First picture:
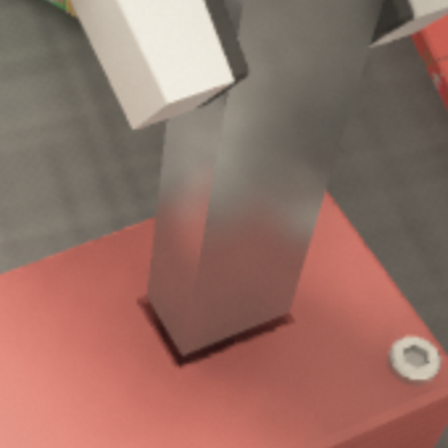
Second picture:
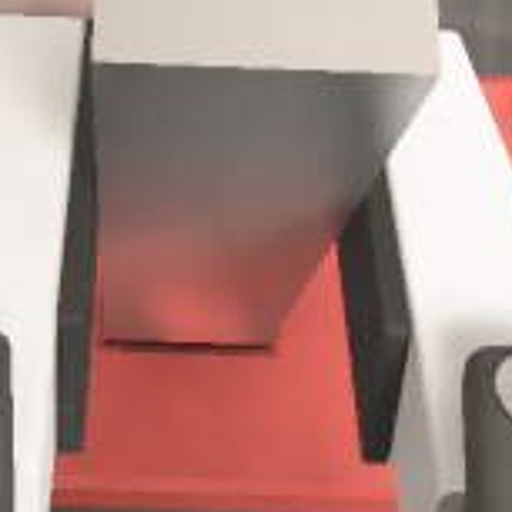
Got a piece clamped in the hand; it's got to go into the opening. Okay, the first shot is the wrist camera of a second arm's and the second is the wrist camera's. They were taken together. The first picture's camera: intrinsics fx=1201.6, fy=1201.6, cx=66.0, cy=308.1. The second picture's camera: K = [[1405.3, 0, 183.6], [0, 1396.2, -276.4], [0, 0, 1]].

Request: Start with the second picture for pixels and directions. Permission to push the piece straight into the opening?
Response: Yes. It's lined up and straight, so push it straight in.
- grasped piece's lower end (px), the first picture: (217, 303)
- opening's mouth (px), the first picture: (215, 310)
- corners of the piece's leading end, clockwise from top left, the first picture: (146, 295), (251, 255), (289, 312), (182, 355)
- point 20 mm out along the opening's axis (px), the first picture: (233, 220)
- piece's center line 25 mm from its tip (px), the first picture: (242, 185)
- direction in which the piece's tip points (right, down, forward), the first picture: [-0.01, 0.54, 0.84]
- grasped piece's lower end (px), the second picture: (188, 287)
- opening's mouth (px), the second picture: (189, 288)
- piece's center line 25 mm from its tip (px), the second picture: (200, 234)
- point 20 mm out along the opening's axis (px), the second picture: (200, 248)
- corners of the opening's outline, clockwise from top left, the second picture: (110, 230), (271, 235), (271, 349), (104, 343)
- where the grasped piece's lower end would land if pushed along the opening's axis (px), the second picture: (187, 289)
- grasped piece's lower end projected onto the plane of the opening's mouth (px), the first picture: (216, 309)

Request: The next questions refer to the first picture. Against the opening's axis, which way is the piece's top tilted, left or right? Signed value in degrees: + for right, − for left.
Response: 0.1
